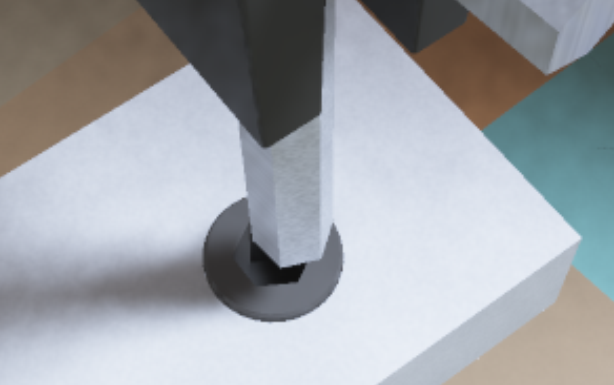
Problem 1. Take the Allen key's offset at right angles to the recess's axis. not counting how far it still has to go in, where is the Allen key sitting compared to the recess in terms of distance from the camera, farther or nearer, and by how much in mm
nearer, 2.8 mm

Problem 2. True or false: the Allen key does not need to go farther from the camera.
False

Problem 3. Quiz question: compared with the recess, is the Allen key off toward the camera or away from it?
Toward it

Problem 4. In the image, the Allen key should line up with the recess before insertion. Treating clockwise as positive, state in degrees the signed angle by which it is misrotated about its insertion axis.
-7°

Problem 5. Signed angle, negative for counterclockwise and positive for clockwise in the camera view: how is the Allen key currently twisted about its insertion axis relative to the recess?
-7°

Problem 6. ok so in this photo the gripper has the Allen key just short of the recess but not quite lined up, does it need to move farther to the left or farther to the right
farther to the left

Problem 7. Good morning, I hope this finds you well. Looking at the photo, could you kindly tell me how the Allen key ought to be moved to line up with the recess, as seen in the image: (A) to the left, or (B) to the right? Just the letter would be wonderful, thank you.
A

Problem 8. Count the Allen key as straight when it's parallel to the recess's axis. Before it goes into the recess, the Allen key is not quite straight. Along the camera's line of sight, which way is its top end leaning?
Toward the camera

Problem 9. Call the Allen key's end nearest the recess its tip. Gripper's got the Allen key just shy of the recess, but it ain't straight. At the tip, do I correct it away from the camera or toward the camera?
Toward

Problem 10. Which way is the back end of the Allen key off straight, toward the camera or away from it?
Toward the camera, by 4°.

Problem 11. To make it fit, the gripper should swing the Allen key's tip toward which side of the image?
Left

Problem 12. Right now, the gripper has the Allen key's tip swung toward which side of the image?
Right

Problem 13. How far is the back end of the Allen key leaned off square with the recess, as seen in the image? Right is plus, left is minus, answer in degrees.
-2°
